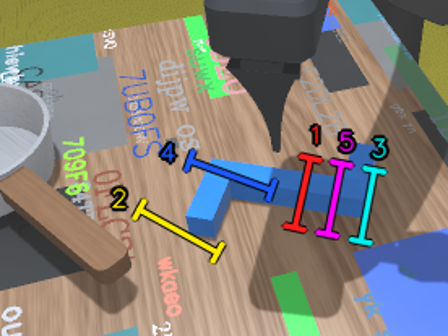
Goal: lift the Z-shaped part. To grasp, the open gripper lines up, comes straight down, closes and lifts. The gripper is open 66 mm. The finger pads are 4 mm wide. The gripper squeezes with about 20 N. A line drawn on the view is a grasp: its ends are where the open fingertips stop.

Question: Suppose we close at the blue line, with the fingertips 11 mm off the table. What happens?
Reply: A finger hits the Z-shaped part on the way in.
